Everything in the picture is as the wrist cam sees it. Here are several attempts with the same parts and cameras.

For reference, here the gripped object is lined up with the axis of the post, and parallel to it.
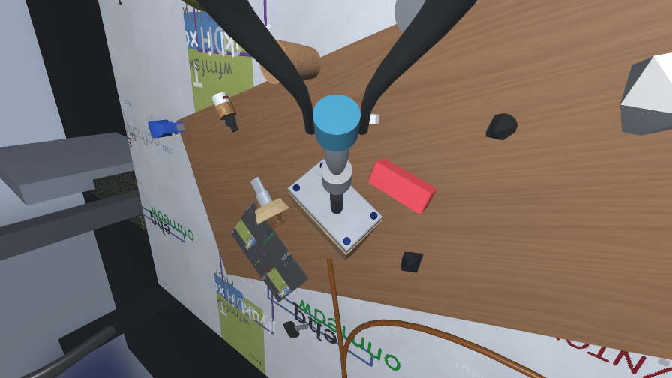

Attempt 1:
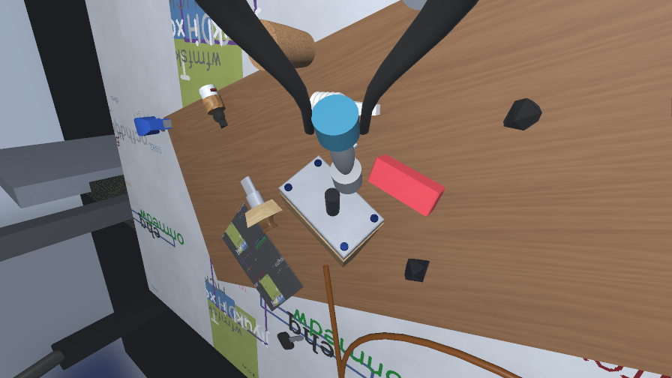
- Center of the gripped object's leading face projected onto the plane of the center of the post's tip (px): x=347, y=182

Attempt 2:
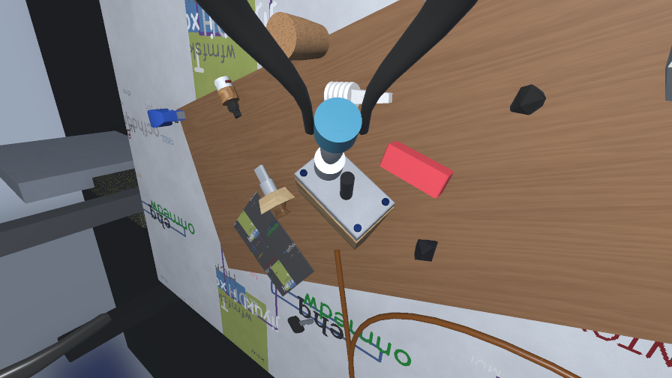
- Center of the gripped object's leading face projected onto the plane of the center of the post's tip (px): x=328, y=173

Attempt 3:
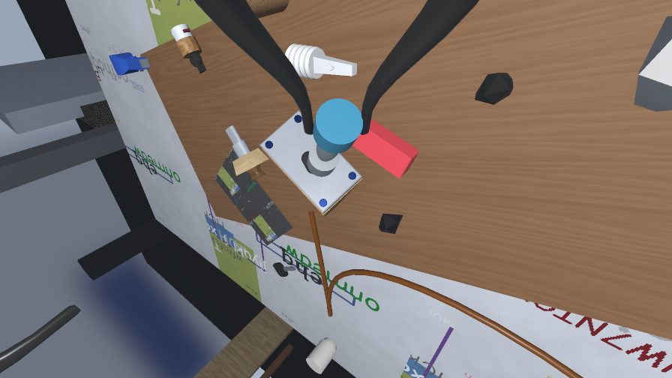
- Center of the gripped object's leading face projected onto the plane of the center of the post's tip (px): x=321, y=163

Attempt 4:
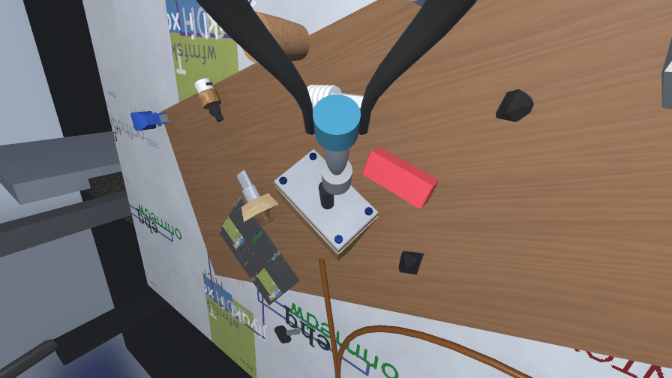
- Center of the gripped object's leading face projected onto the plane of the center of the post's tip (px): x=336, y=181

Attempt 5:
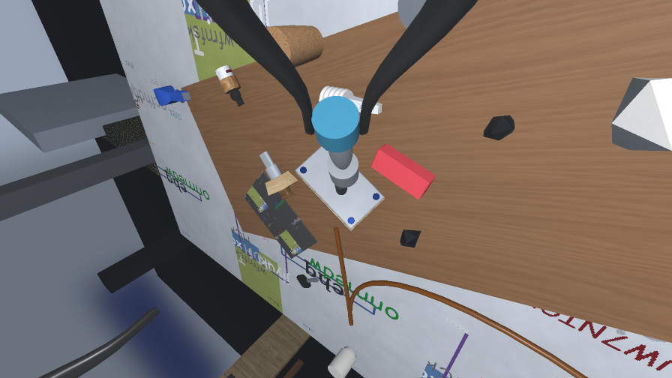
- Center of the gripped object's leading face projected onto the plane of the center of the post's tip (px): x=344, y=184

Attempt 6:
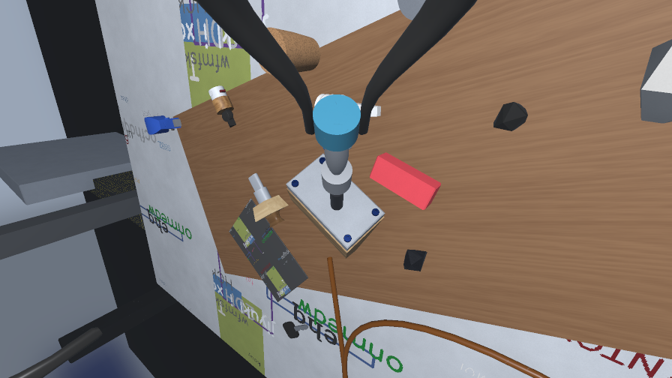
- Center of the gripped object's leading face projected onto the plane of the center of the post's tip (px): x=336, y=190

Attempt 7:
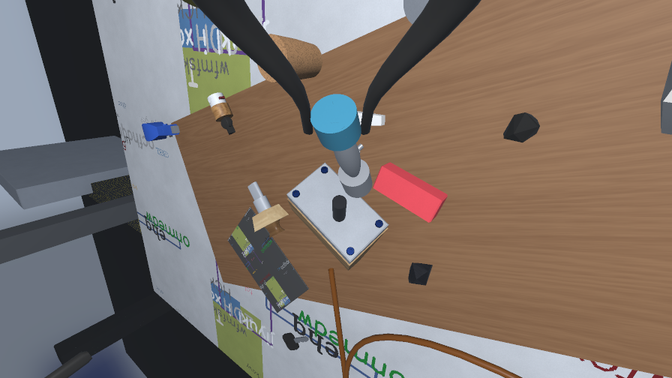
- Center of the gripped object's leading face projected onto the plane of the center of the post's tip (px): x=356, y=191
